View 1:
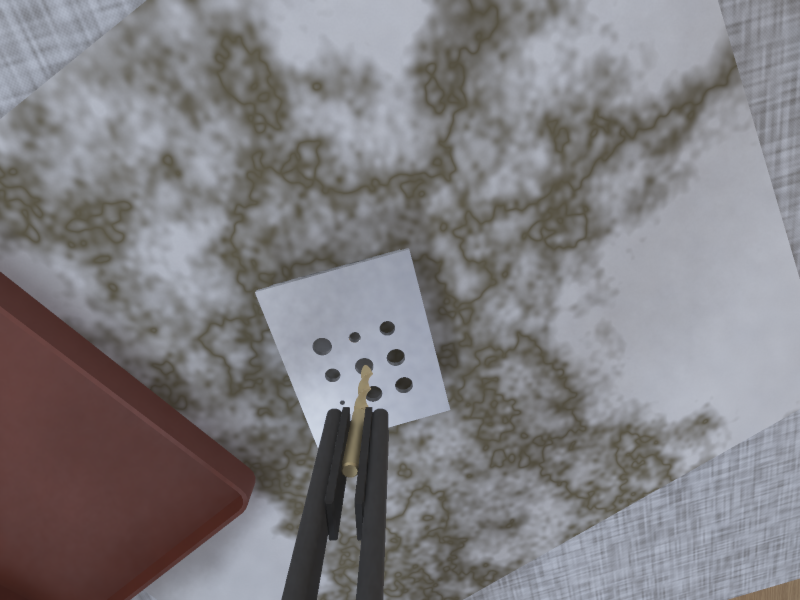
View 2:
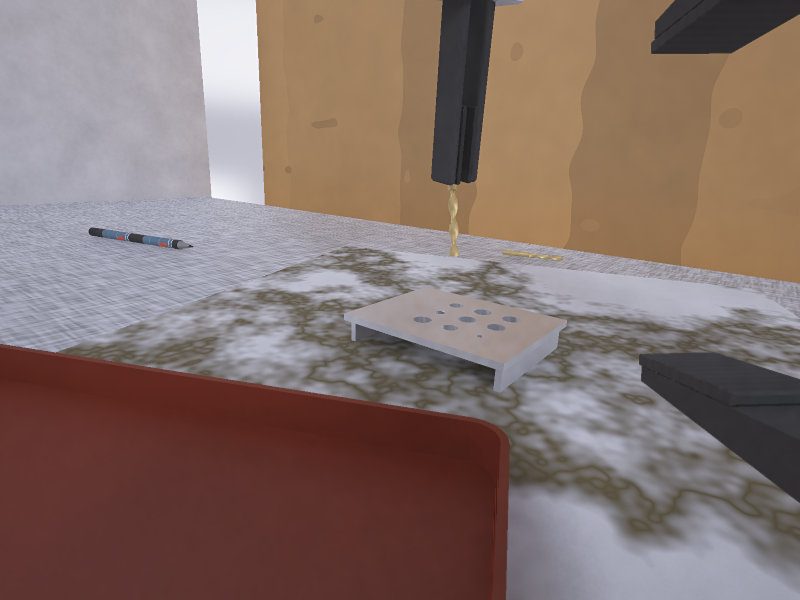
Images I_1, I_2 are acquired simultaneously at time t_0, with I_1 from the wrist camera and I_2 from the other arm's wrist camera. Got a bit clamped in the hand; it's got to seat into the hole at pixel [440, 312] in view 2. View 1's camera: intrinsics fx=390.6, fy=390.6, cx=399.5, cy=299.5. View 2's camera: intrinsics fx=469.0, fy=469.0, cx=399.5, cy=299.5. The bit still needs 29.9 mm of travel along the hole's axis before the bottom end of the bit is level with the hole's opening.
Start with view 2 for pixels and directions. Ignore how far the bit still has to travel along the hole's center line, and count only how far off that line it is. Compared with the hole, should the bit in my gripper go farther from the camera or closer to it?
It should go closer to the camera.
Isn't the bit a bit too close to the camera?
No
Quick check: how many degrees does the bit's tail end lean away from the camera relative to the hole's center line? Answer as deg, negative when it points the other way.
-2
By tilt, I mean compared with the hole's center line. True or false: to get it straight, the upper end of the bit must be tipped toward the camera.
False
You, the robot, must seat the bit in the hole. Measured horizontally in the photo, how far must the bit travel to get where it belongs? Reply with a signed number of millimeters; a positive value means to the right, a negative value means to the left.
-5.1 mm
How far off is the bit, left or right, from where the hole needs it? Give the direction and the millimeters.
5.1 mm right
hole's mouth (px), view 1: x=354, y=337
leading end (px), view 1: x=367, y=369
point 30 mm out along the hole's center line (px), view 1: x=353, y=366
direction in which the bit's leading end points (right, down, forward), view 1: [0.00, -0.28, 0.96]
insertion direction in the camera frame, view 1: [-0.10, -0.31, 0.95]
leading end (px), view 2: x=454, y=255
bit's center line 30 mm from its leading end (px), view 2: x=452, y=196
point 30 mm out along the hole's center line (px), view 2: x=443, y=256
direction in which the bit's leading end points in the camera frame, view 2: [0.06, 0.95, 0.32]
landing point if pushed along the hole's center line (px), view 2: x=450, y=311
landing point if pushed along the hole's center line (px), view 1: x=366, y=340
